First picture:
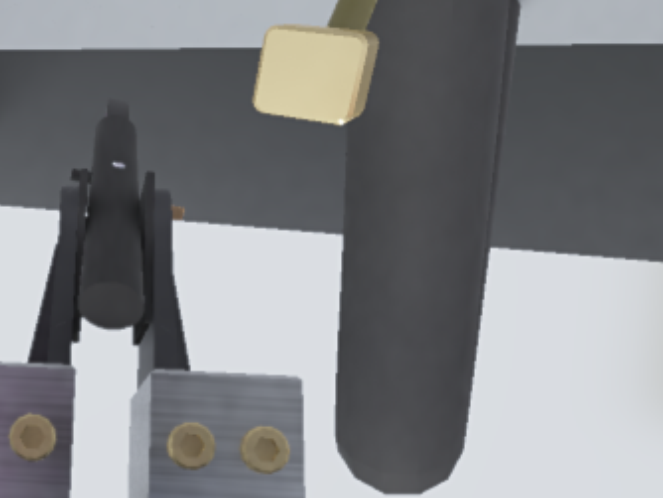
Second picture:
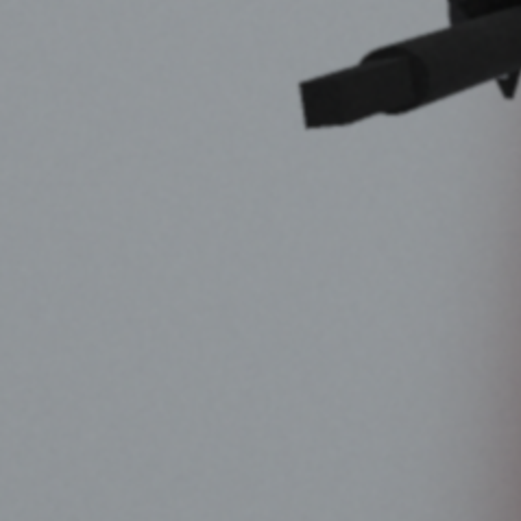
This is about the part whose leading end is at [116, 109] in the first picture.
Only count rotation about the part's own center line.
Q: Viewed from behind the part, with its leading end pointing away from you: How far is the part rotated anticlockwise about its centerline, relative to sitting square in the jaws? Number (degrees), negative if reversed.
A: -9
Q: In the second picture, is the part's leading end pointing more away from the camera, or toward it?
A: toward
